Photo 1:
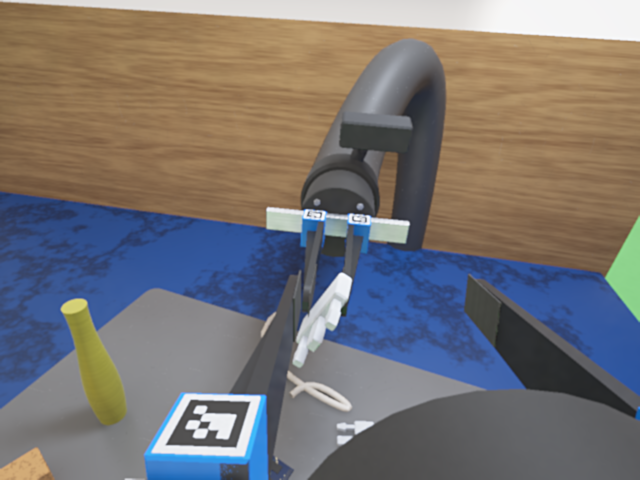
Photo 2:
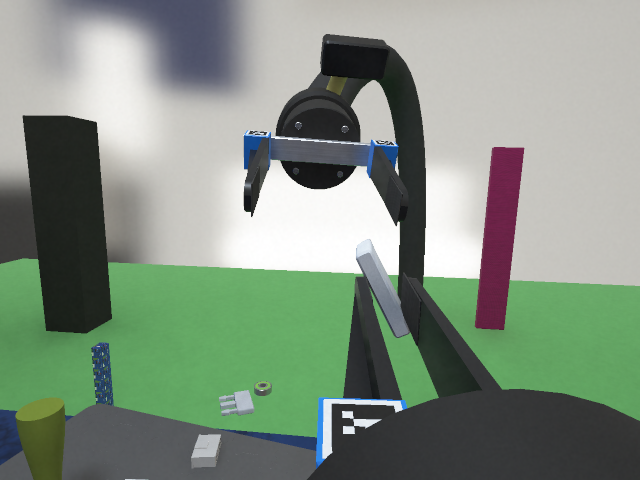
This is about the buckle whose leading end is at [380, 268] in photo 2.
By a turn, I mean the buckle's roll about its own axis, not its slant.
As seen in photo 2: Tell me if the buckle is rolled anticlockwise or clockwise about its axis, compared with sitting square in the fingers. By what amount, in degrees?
Anticlockwise, 27.7 degrees

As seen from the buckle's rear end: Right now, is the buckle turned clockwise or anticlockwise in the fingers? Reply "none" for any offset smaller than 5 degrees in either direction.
Anticlockwise

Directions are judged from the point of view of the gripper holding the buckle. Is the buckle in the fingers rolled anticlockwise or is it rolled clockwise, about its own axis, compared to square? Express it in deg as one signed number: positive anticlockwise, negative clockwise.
27.7
